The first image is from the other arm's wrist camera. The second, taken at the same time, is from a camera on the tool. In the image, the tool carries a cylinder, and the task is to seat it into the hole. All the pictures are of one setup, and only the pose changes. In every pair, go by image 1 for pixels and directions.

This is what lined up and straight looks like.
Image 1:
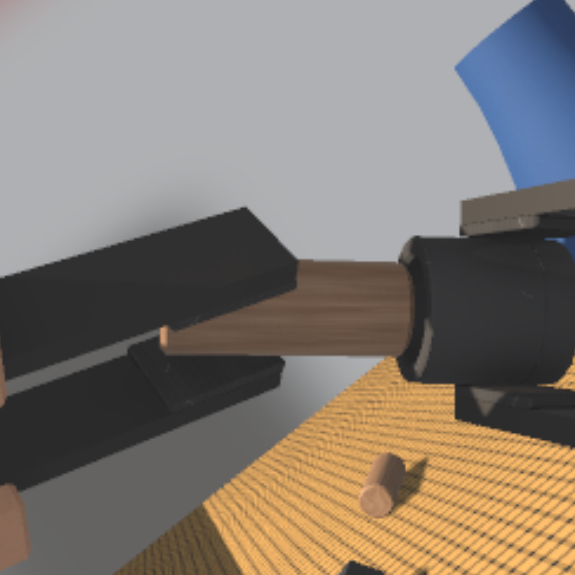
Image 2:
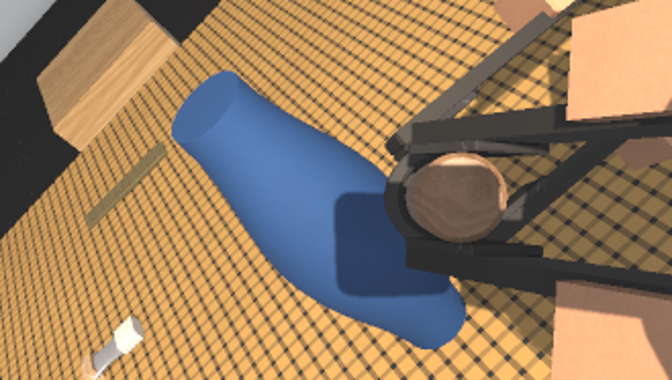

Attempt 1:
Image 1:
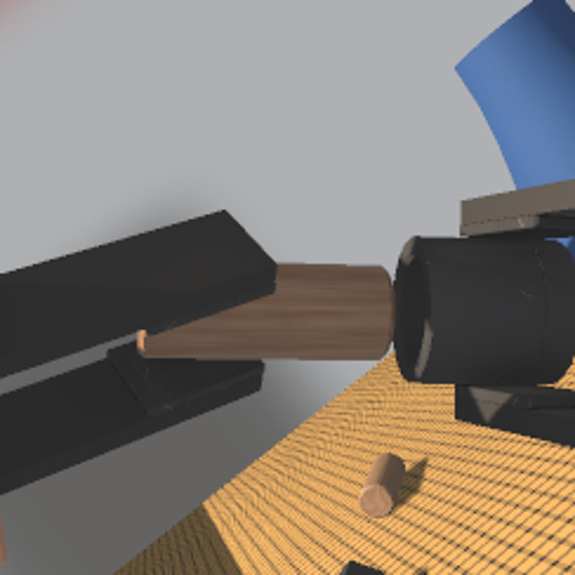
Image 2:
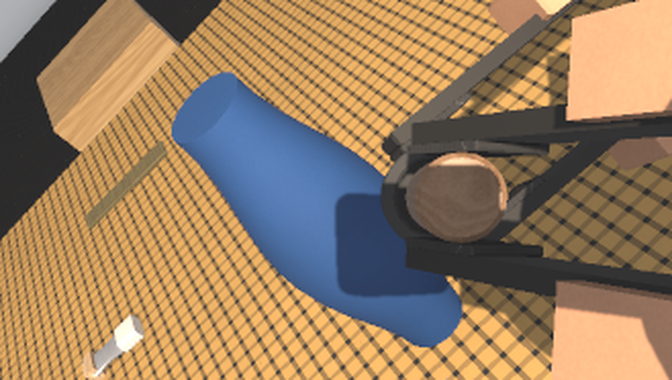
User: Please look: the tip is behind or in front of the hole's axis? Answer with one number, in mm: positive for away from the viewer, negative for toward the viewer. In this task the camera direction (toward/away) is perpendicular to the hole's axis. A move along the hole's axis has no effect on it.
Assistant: -0.6
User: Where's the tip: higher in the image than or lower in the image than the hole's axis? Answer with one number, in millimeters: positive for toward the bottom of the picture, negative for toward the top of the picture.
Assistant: 0.7
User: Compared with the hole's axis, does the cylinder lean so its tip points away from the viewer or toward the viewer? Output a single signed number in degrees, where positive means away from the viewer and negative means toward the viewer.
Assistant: 0
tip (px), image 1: (384, 313)
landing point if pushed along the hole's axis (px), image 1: (410, 313)

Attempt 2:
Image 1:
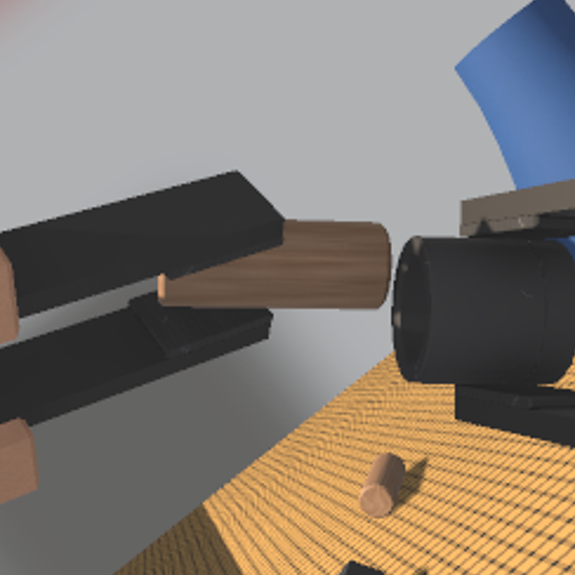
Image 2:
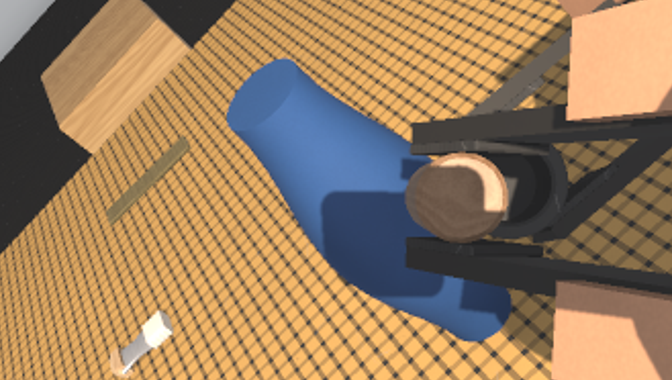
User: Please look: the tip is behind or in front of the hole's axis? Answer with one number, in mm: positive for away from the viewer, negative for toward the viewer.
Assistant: 14.9
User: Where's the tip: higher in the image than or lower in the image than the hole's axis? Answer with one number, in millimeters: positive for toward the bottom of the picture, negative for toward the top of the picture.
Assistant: -8.0
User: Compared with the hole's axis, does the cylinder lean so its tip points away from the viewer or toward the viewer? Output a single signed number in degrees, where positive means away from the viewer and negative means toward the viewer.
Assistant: 0
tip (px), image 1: (382, 266)
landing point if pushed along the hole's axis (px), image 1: (390, 266)
